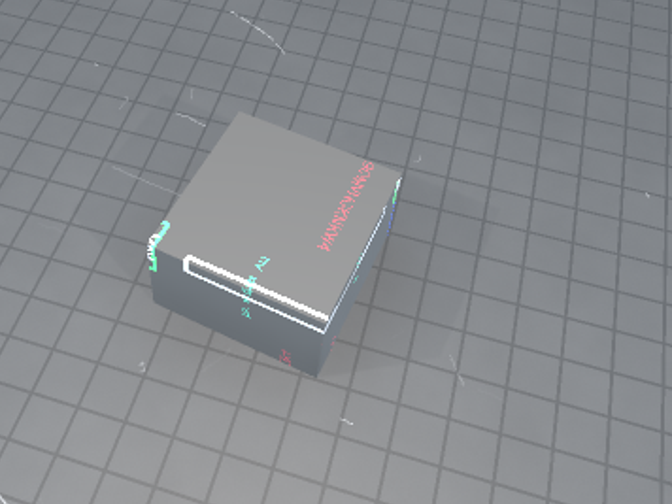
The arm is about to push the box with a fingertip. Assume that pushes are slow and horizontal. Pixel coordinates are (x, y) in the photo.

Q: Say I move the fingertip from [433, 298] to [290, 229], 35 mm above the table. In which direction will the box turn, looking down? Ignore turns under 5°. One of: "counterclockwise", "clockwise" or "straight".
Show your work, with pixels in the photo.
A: In the photo, it goes mostly left.
The center of mass is at [276, 238]. Projected to the push's height, it's at [277, 223].
The push's line passes through the center of mass.
Pushing left, through the center of mass, slides it with almost no turn.
Answer: straight
